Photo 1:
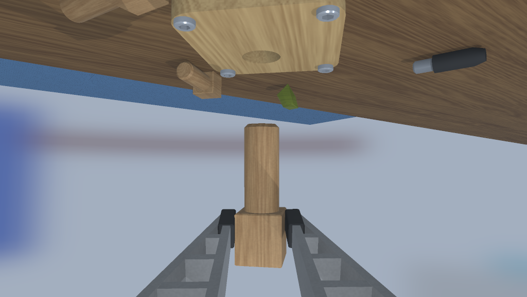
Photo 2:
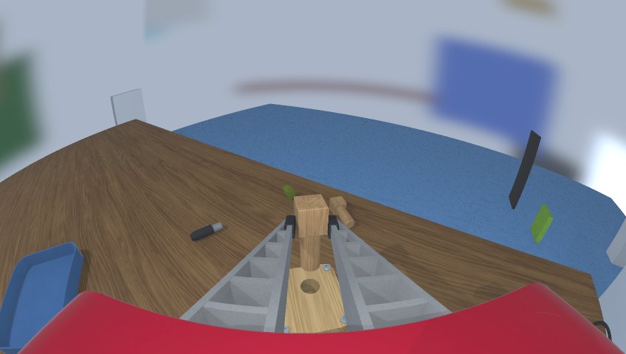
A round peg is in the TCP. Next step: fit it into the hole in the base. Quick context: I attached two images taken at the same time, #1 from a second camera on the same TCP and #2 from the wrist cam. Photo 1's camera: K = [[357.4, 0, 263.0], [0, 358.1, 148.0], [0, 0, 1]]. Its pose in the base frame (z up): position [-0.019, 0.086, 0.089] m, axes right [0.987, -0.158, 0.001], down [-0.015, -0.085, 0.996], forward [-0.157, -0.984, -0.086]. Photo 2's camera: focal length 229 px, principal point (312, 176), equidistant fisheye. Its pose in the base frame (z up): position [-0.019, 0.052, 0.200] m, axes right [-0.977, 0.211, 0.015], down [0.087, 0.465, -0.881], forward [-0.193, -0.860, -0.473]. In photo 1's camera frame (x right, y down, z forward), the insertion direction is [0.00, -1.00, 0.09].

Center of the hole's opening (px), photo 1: (261, 57)
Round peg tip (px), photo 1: (261, 124)
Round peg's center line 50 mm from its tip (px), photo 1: (261, 248)
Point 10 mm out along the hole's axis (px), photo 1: (261, 81)
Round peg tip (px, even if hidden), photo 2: (310, 265)
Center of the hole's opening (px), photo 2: (310, 286)
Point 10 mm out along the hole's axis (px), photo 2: (310, 279)
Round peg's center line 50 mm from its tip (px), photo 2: (310, 208)
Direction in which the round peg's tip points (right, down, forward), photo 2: [-0.01, 0.92, 0.39]
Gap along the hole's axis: 28 mm
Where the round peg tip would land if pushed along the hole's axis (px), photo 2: (310, 286)
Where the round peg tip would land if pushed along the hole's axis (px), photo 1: (261, 56)
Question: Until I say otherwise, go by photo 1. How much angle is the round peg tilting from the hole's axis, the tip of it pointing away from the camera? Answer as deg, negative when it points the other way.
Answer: -5.3
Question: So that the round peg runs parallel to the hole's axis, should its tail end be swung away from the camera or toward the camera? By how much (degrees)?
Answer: Toward, 5.3°
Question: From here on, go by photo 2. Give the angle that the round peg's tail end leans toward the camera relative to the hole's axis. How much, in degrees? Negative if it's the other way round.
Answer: -5.3
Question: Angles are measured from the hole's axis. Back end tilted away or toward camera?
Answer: away
